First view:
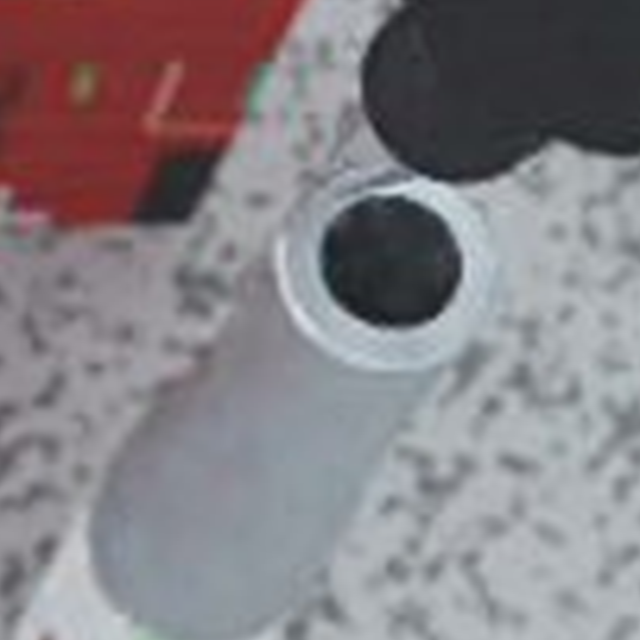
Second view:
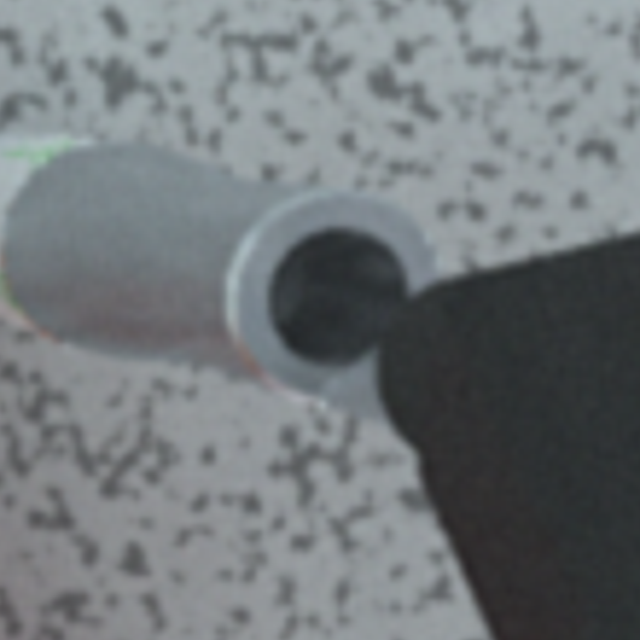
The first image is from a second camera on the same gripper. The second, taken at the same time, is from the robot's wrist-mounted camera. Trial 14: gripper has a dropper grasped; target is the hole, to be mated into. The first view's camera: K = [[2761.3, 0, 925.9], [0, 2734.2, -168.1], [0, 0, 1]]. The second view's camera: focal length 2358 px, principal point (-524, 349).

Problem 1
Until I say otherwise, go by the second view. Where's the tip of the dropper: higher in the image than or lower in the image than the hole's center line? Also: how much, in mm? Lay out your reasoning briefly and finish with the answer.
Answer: Tip at (333, 395), hole at (338, 298)
Gap along the axis ≈ 1.0 mm
Pushed straight in, it lands at (326, 393)
Its miss has a component of 95.2 px down in the image
Scale that way ≈ 19.02 px/mm
Offset = 95.2 / 19.02 = 5.0 mm
So: lower, 5.0 mm
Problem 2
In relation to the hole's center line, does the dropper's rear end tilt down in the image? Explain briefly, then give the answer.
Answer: Tip at (333, 395)
10 mm back along its center line: (410, 384)
If it were straight, that would be at (407, 420)
The difference has a component of 36.0 px up in the image
At about 20.78 px/mm, that's 36.0 / 20.78 = 1.7 mm
Its rear end leans asin(1.7 / 10) = 10° that way, so its tip points down in the image
So: no
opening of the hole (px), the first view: (391, 261)
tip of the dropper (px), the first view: (319, 190)
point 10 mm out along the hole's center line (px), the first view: (443, 184)
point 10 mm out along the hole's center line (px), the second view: (412, 314)
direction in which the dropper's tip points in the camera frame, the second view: [-0.01, 0.07, 1.00]
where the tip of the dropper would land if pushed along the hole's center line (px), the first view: (314, 198)
